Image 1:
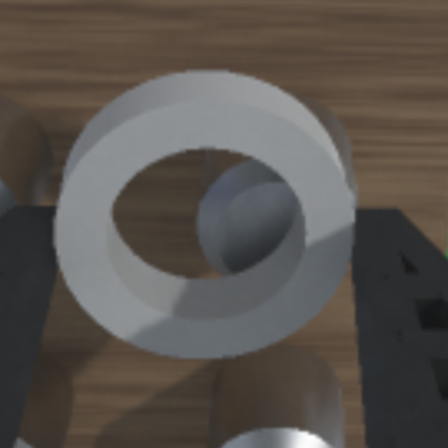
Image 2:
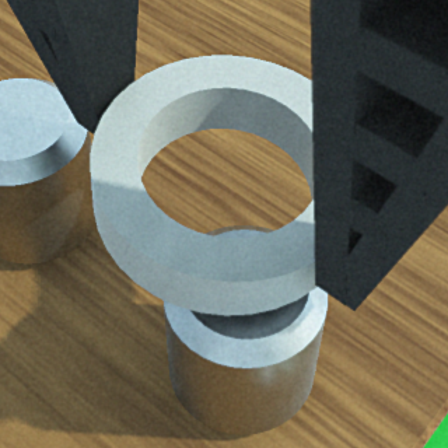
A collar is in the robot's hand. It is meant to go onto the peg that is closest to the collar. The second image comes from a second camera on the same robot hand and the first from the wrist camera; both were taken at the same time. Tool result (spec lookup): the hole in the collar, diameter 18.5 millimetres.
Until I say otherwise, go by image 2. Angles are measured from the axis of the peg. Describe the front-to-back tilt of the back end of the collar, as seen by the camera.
Leaning toward the camera
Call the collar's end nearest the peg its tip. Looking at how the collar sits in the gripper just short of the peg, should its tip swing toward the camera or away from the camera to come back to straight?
Its tip should swing 3.3° toward the camera.
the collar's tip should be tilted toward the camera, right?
yes
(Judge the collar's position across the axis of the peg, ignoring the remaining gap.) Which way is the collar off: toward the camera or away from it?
Away from the camera, 8.9 mm.
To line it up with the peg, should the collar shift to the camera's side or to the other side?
the camera's side
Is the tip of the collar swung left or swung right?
It's swung left.
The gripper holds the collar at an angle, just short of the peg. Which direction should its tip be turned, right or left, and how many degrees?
Right, 3.8 degrees
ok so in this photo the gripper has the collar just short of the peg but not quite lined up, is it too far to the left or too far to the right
too far to the left
